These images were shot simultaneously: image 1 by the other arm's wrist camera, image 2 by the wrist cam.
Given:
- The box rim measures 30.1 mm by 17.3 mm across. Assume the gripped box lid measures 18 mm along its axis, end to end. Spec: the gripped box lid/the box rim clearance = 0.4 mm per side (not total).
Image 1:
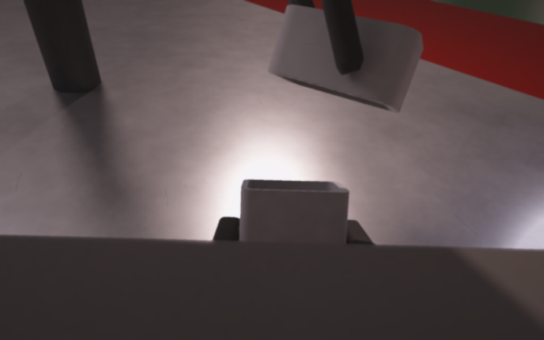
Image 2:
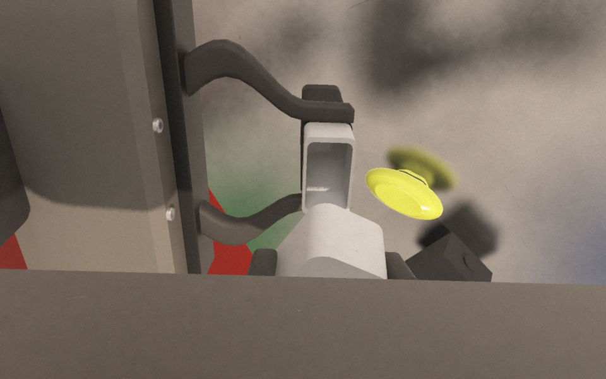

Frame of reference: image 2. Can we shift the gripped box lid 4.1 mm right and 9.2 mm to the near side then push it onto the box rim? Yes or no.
No. Tilt the gripped box lid's rear end 6° right and 14° to the near side, pivoting on its leading end. Turn it 27° counterclockwise, as seen from its rear end. Then make that move, and slide it straight on.
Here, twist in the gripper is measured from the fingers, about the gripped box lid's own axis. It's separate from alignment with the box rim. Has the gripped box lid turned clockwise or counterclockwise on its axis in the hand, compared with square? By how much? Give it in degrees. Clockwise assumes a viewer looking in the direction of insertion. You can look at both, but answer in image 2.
clockwise, 27°
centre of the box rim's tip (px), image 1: [293, 185]
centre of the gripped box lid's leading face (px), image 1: [333, 92]
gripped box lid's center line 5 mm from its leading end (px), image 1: [339, 74]
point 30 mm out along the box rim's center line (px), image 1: [297, 80]
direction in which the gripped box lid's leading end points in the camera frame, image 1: [-0.29, 0.94, 0.18]
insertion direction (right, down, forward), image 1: [-0.03, 0.99, 0.12]
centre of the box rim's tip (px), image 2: [327, 178]
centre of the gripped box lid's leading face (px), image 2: [322, 247]
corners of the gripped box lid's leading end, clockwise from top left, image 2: [319, 196], [390, 228], [324, 287], [263, 264]
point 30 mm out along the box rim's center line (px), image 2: [334, 226]
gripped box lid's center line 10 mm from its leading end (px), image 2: [320, 276]
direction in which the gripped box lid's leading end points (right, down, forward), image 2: [0.08, -0.67, 0.74]
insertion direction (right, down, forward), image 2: [0.01, -0.45, 0.89]
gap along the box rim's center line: 26.8 mm
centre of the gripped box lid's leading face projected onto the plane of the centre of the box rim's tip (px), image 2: [318, 202]
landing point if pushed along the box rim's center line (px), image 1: [327, 187]
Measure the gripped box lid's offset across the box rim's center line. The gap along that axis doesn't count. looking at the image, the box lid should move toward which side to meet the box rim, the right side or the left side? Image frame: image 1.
the left side
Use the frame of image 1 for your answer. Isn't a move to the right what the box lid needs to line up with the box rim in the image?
No
